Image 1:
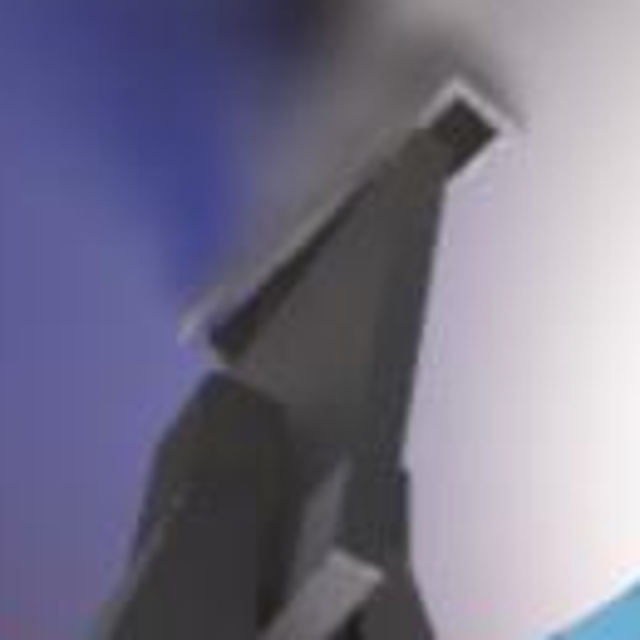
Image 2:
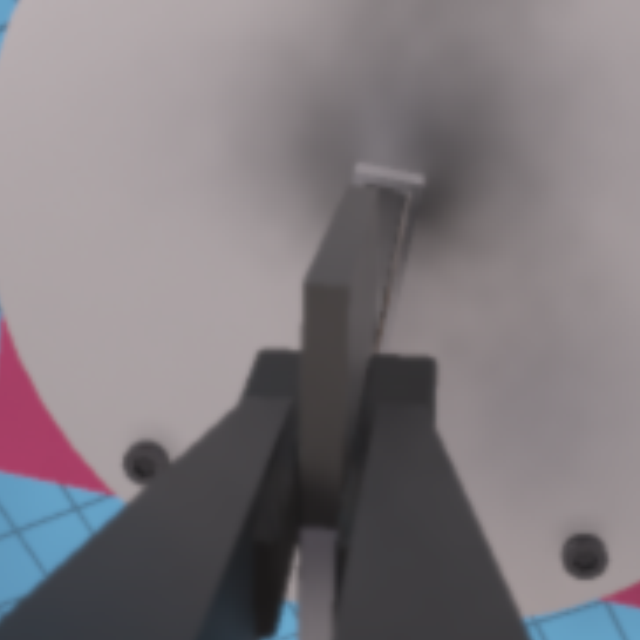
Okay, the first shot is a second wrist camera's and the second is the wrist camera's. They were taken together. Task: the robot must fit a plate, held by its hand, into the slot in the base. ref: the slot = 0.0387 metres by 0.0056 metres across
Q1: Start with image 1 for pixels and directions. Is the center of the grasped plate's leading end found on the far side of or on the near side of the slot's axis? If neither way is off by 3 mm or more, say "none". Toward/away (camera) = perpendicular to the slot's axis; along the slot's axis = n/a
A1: none

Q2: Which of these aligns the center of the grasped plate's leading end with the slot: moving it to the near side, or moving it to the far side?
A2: near side

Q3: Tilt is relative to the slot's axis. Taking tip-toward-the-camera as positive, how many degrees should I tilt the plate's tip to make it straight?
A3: -4 degrees

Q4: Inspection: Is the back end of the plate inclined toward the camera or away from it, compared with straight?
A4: The back end is inclined 4° away from the camera.

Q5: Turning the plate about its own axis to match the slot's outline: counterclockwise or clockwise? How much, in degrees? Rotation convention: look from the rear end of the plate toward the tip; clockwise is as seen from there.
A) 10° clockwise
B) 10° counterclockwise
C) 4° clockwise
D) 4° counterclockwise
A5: A

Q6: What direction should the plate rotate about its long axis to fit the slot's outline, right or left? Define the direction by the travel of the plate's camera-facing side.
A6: right
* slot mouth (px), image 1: (346, 245)
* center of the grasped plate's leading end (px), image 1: (333, 269)
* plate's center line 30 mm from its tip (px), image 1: (285, 467)
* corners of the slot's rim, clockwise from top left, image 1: (204, 344), (457, 101), (499, 138), (245, 375)
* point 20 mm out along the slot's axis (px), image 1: (328, 356)
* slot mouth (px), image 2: (358, 326)
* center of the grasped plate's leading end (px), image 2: (359, 323)
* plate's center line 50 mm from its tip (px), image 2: (328, 458)
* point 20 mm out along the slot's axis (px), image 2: (346, 381)
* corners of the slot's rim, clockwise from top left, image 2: (365, 187), (406, 195), (352, 457), (313, 449)
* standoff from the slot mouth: 2.9 mm
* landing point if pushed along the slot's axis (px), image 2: (361, 316)
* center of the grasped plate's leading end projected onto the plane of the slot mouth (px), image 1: (335, 254)
